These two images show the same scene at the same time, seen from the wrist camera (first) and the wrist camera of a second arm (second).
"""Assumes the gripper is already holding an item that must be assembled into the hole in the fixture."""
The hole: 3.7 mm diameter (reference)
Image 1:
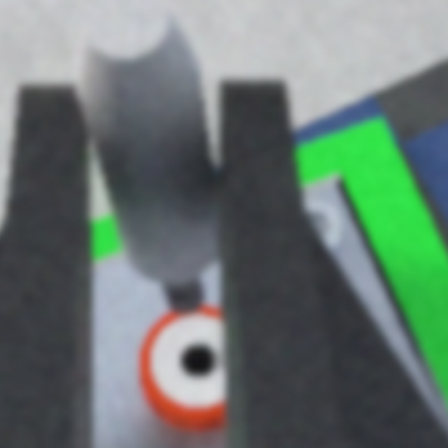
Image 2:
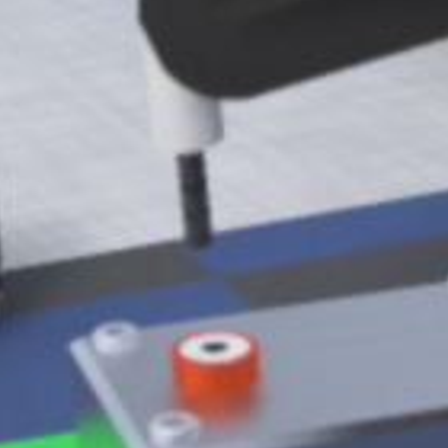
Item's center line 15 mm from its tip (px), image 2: (188, 131)
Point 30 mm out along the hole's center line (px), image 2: (203, 117)
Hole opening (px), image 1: (198, 360)
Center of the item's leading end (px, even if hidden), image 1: (185, 299)
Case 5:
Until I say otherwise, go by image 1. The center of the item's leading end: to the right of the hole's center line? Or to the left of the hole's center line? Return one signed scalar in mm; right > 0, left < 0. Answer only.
-1.3
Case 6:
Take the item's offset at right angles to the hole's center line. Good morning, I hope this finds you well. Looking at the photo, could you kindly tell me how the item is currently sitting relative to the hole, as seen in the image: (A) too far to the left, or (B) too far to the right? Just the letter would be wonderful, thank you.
A
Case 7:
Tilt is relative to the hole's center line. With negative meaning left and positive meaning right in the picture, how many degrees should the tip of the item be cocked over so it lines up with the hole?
-5°
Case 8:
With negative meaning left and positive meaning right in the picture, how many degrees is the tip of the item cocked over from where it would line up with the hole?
5°
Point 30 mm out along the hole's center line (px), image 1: (203, 245)
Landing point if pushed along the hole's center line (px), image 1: (184, 349)
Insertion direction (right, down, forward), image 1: [0.01, 0.40, 0.92]
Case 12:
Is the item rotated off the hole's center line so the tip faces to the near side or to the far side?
Near side
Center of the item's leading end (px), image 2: (199, 245)
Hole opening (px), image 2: (214, 347)
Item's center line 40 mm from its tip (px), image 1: (140, 85)
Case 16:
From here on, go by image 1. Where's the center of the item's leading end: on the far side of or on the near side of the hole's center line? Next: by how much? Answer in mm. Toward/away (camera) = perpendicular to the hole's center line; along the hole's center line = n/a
Far side, 1.0 mm
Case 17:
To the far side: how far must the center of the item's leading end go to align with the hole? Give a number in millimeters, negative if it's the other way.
-1.0
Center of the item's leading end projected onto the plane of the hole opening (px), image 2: (205, 351)
